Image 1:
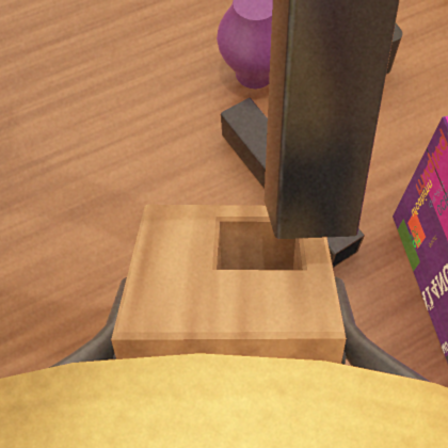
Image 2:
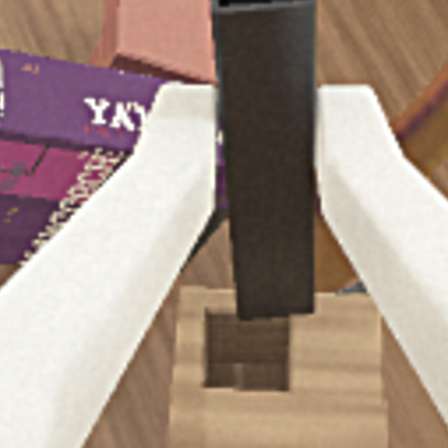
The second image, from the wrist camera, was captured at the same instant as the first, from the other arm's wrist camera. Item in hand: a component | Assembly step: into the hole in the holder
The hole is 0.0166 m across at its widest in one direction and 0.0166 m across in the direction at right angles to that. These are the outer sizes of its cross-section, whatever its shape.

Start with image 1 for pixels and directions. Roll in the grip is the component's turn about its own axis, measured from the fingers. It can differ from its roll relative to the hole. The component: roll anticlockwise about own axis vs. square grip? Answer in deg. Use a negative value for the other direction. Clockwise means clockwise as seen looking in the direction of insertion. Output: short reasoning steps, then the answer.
Across its tip, its midline runs from [269, 217] to [348, 214]
Square in the fingers, that would run from [268, 215] to [348, 216]
So it's rolled about 5° anticlockwise
Answer: 5
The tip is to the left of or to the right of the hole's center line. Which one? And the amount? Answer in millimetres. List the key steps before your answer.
Tip at [309, 216], hole at [259, 241]
Gap along the axis ≈ 8.9 mm
Pushed straight in, it lands at [305, 254]
Its miss has a component of 46.9 px to the right
Scale that way ≈ 5.01 px/mm
Offset = 46.9 / 5.01 = 9.4 mm
Answer: Right, 9.4 mm
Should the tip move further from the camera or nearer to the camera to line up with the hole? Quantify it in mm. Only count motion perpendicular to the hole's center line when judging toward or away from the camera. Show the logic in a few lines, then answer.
Image 1: tip at [309, 216], hole at [259, 241]
Image 2: tip at [272, 285], hole at [248, 349]
Let g be the gap along the axis, d the offset away from image 1's camera, and s the offset to the right in image 1
s ≈ 9.3 mm
In image 1 it looks 4.9 mm out along the axis: 0.81 g + 0.59 d - 0.03 s = 4.9
In image 2 it looks 4.1 mm across the axis (right is positive): -1.0 d + 0.07 s = 4.1
Solving: g = 8.9 mm, d = -3.4 mm
Answer: Further, 3.4 mm
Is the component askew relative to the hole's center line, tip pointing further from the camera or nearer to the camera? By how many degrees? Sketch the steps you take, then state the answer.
Tip at [309, 216]
30 mm back along its center line: [328, 35]
If it were straight, that would be at [326, 39]
The difference has a component of 4.5 px further from the camera
At about 2.15 px/mm, that's 4.5 / 2.15 = 2.1 mm
Its back end leans asin(2.1 / 30) = 4° that way, so its tip points nearer to the camera
Answer: Nearer, 4 degrees
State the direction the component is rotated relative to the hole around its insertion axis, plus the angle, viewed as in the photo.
counterclockwise, 6°
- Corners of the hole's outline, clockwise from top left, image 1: [219, 218], [297, 218], [303, 267], [216, 267]
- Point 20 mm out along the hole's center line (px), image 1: [260, 148]
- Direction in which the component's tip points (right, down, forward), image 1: [-0.06, 0.76, 0.65]
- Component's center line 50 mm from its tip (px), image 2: [265, 104]
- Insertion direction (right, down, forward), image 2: [-0.03, 0.66, 0.75]
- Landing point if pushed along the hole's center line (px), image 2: [271, 310]
